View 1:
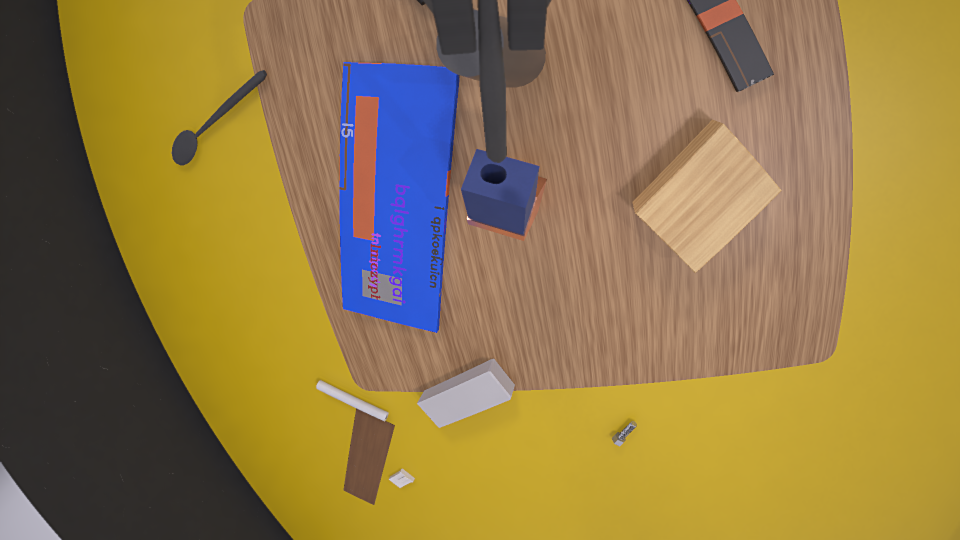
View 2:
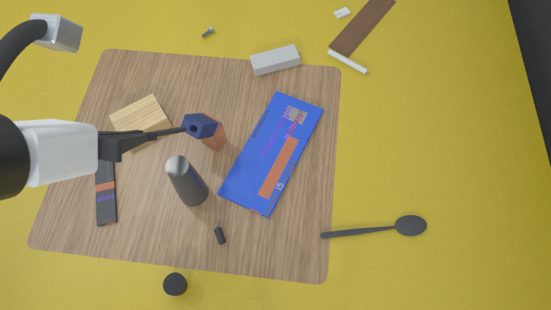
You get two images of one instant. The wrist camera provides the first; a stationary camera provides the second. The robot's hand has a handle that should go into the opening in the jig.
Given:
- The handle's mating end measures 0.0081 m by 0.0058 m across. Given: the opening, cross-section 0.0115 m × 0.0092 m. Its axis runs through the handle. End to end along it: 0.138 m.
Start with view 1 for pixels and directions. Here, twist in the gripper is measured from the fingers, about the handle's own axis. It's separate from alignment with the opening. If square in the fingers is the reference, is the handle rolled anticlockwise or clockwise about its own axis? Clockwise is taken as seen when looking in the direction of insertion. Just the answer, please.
clockwise
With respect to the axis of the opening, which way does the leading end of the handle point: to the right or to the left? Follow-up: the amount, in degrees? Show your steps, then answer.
Leading end at (496, 158)
50 mm back along its center line: (492, 82)
If it were straight, that would be at (491, 83)
The difference has a component of 0.9 px to the right
At about 3.31 px/mm, that's 0.9 / 3.31 = 0.3 mm
Its tail end leans asin(0.3 / 50) = 0° that way
Answer: 0°
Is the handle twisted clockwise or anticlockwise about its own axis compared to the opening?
anticlockwise
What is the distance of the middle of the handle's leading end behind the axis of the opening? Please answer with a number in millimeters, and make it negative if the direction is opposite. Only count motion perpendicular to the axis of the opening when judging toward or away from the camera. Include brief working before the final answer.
View 1: leading end at (496, 158), opening at (493, 173)
View 2: leading end at (185, 129), opening at (193, 128)
Let g be the gap along the axis, d the offset away from view 1's camera, and s the offset to the right in view 1
s ≈ 1.9 mm
In view 1 it looks 5.9 mm out along the axis: 0.44 g + 0.9 d - 0.01 s = 5.9
In view 2 it looks -1.1 mm across the axis (down is positive): 0.98 d - 0.21 s = -1.1
Solving: g = 14.9 mm, d = -0.7 mm
Answer: -0.7
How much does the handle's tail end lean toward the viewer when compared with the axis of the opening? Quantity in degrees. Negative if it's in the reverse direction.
-1
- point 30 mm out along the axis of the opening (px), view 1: (490, 139)
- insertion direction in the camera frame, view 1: [0.05, 0.23, 0.97]
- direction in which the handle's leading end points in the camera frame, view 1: [0.04, 0.24, 0.97]
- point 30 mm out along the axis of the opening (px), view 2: (179, 130)
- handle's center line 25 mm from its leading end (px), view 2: (172, 131)
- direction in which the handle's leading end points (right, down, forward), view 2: [0.36, -0.15, 0.92]
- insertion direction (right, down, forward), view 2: [0.36, -0.14, 0.92]
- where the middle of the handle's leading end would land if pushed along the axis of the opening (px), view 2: (192, 128)
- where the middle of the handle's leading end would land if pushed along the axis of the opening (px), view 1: (497, 174)
